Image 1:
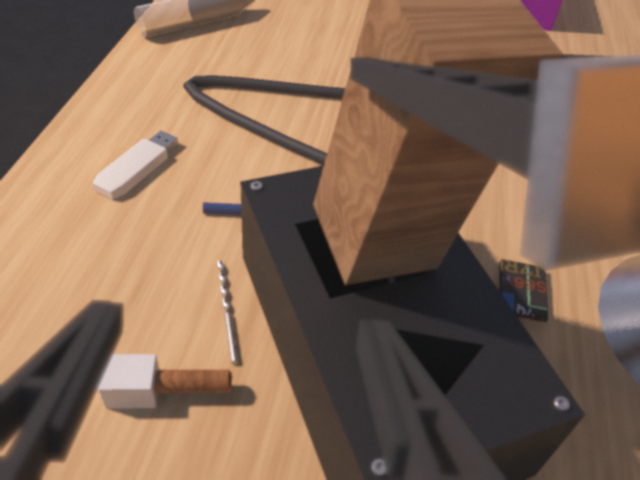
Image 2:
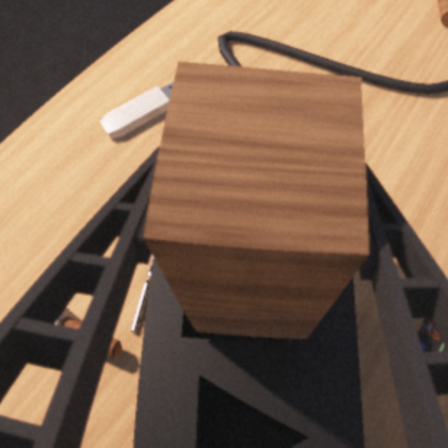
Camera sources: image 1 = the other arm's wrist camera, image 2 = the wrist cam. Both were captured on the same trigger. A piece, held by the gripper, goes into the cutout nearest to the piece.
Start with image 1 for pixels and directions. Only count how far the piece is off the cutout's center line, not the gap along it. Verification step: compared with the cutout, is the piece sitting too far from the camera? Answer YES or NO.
YES

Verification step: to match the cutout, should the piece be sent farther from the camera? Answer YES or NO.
NO

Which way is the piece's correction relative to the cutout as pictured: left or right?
Left

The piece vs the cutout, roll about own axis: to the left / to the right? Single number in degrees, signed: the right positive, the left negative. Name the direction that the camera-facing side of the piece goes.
-2

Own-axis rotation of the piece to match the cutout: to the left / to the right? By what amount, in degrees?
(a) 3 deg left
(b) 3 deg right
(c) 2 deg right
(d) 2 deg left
c

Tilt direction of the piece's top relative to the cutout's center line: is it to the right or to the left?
right

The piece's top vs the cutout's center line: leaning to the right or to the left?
right

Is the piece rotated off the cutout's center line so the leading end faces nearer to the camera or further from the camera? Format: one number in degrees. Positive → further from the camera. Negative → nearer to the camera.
4

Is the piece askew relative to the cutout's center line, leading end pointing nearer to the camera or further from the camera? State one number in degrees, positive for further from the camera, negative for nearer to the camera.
4

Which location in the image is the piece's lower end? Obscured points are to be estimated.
(374, 235)

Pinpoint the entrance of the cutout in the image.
(358, 248)

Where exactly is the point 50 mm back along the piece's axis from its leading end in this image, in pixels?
(414, 141)

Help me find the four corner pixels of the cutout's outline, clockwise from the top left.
(294, 223), (383, 204), (426, 274), (329, 299)

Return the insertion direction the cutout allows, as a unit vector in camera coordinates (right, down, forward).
[-0.07, 0.67, 0.74]

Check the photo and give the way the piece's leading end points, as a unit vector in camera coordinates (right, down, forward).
[-0.18, 0.60, 0.78]

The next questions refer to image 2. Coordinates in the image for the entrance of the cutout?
(238, 289)

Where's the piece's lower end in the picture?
(253, 284)

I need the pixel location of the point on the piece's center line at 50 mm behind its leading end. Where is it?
(256, 237)

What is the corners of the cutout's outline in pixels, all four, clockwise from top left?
(190, 240), (291, 243), (292, 341), (180, 337)

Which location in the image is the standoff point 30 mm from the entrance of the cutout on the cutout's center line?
(230, 255)

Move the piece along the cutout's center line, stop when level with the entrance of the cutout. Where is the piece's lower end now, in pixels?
(254, 289)

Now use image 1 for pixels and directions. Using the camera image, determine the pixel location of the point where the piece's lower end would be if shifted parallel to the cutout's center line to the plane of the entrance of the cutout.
(372, 244)

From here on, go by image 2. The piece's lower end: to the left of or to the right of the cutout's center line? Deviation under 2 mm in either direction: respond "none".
right

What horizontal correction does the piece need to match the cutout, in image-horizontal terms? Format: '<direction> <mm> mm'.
left 5.8 mm
